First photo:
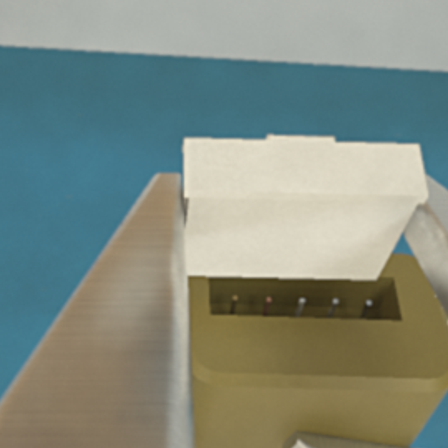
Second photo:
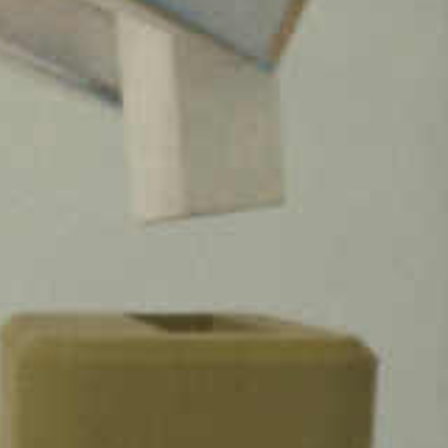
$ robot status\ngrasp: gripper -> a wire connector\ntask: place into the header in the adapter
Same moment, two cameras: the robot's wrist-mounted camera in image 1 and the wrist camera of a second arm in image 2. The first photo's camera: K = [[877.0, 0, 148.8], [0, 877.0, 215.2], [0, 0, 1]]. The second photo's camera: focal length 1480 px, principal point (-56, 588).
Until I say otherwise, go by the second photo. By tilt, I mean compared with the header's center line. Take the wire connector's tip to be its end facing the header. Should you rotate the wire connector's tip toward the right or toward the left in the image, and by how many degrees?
Toward the left, 7°
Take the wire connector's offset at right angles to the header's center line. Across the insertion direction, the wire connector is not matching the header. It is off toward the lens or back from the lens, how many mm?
Back from the lens, 6.5 mm.
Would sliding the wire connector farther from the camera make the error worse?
Yes
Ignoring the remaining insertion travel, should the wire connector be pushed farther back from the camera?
No.
